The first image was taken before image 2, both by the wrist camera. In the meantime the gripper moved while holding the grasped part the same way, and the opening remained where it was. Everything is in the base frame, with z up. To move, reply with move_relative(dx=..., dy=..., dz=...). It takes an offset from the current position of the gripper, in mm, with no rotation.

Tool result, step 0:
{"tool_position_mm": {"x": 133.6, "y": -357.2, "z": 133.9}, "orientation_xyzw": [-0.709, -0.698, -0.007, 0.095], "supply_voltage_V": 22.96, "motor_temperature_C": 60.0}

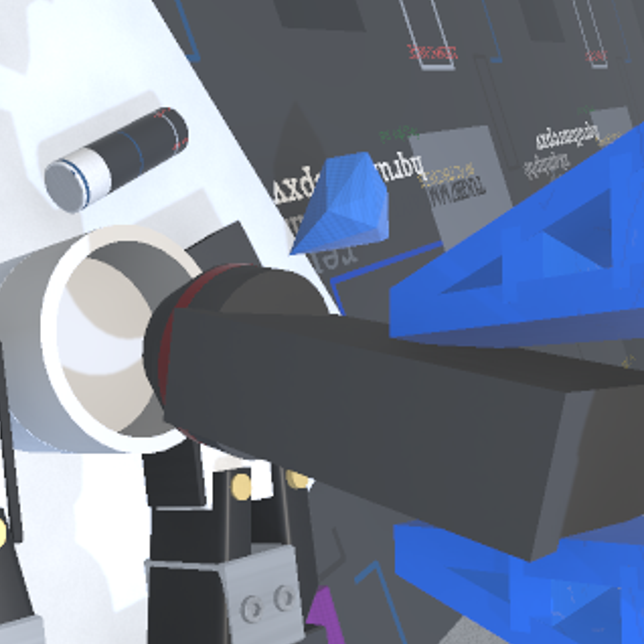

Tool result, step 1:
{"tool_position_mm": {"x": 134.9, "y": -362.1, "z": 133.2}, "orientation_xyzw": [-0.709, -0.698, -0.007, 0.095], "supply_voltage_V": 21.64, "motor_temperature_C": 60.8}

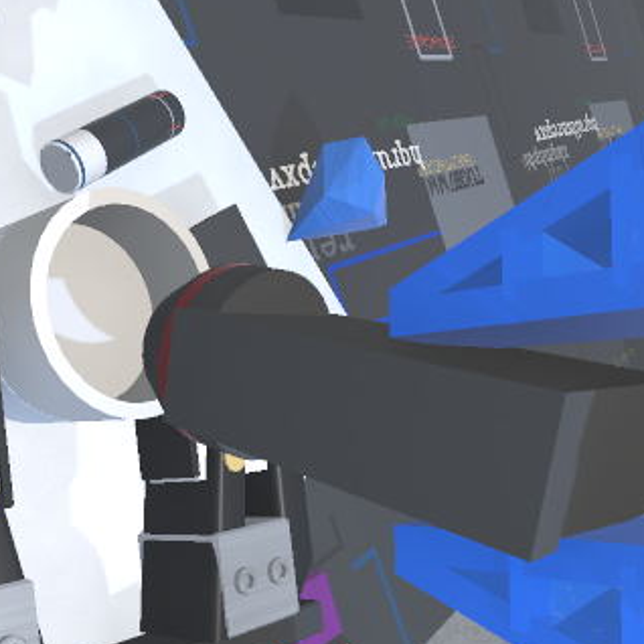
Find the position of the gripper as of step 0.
{"x": 133.6, "y": -357.2, "z": 133.9}

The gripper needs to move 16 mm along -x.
move_relative(dx=-16.0, dy=0.0, dz=0.0)
